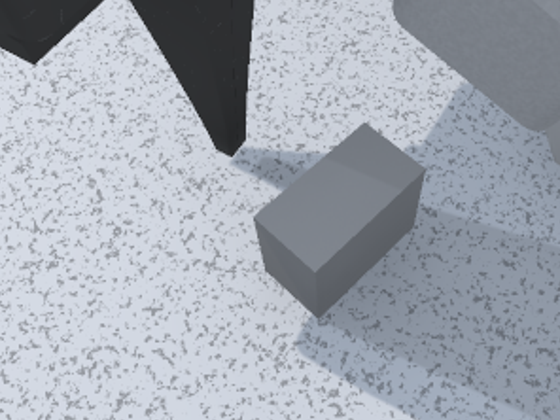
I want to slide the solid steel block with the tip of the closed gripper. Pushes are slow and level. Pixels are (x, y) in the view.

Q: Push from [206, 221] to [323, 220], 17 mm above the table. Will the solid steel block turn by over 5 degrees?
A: Yes.
